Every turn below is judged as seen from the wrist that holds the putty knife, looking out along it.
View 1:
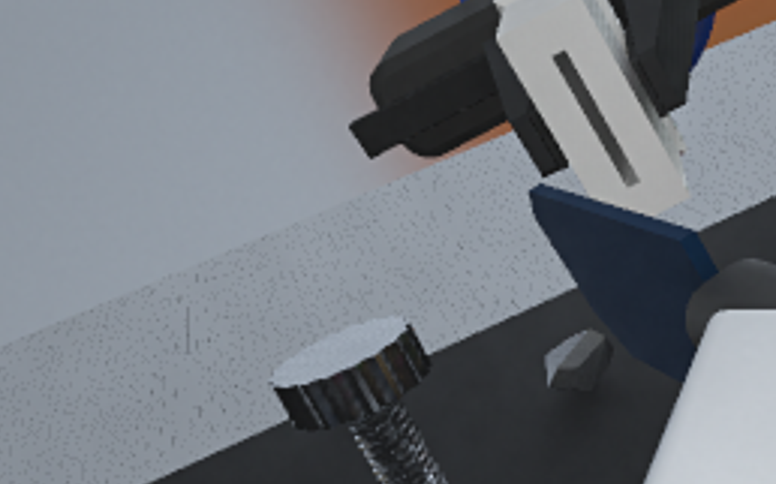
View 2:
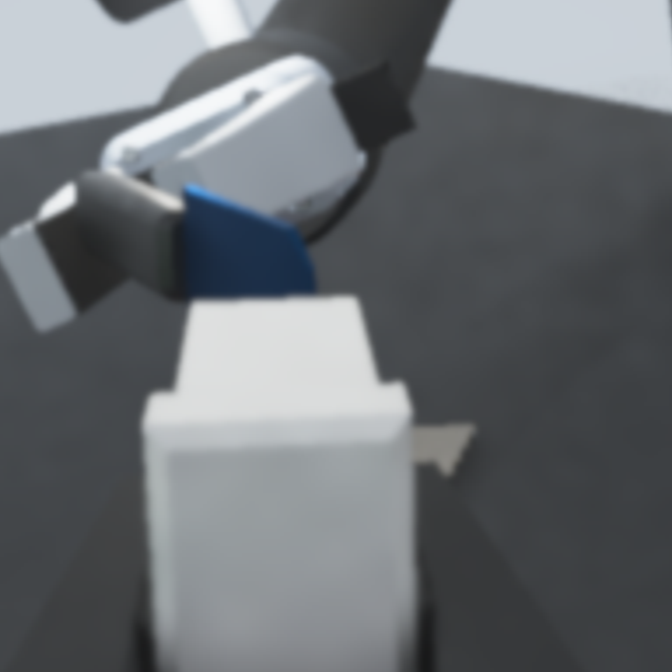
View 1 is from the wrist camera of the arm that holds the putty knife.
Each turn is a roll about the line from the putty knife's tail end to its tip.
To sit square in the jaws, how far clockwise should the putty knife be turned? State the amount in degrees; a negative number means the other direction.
28

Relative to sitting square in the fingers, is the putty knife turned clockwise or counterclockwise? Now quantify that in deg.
28° counterclockwise
